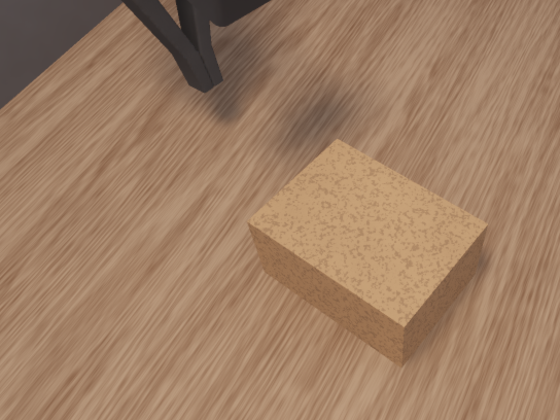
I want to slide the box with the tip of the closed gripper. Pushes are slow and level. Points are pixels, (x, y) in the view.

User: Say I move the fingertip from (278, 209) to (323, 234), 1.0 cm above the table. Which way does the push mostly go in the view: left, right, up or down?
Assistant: right

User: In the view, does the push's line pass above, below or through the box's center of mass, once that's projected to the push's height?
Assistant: Through it

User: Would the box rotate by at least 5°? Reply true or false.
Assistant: false
